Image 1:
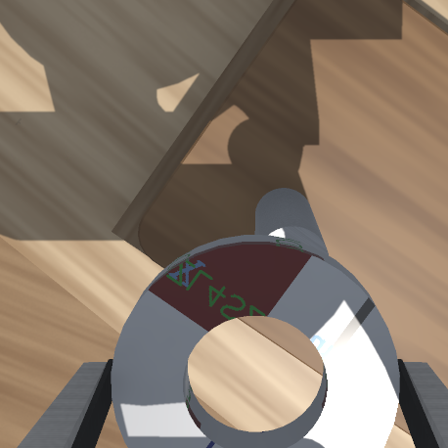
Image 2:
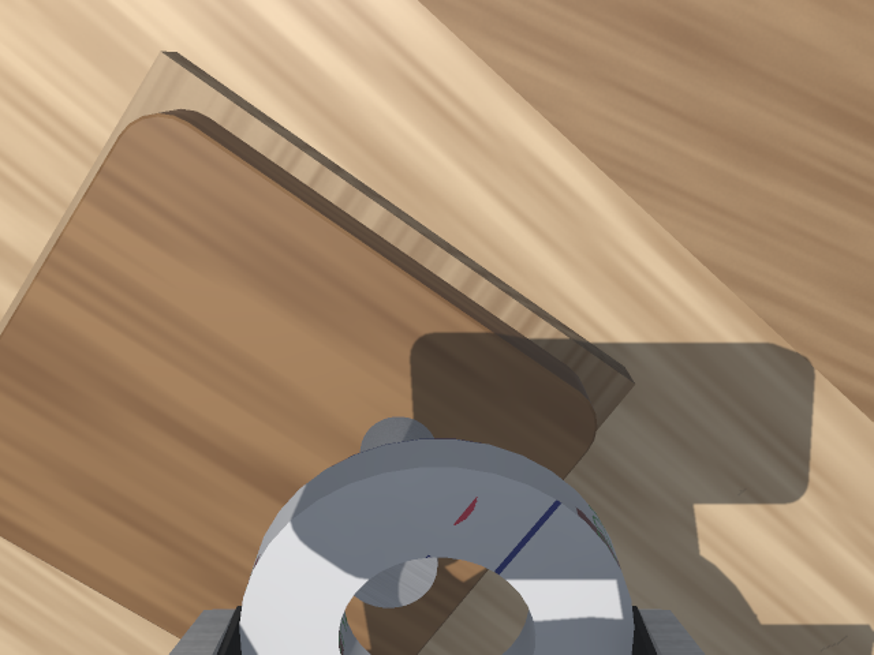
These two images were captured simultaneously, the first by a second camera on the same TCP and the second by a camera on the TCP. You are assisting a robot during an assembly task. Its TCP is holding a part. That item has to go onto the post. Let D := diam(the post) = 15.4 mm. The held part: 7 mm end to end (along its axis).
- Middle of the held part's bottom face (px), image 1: (255, 367)
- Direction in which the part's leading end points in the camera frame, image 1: [0.01, -0.09, 1.00]
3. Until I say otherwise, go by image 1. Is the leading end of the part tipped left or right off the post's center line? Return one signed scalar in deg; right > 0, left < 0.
0
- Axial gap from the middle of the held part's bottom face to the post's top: 24.9 mm
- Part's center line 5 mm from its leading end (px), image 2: (436, 629)
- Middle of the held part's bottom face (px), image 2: (436, 602)
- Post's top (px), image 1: (292, 262)
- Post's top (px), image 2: (387, 565)
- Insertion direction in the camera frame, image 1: [0.00, -0.14, 0.99]
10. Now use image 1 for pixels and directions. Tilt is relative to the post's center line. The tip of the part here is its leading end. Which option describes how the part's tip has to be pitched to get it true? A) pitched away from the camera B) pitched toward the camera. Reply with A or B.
B
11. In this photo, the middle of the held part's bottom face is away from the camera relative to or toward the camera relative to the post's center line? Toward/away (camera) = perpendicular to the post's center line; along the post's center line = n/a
Away
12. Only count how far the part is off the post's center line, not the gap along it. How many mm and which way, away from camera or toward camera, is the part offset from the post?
9.8 mm away from the camera.
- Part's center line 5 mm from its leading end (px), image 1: (255, 380)
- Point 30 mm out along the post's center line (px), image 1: (302, 320)
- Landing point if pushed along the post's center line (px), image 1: (255, 311)
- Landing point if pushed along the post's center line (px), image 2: (436, 505)
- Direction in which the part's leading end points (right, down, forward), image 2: [-0.01, -0.34, 0.94]
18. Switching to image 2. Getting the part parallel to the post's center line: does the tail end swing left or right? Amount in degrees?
0 degrees
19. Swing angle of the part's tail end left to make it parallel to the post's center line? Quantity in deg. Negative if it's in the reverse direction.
0
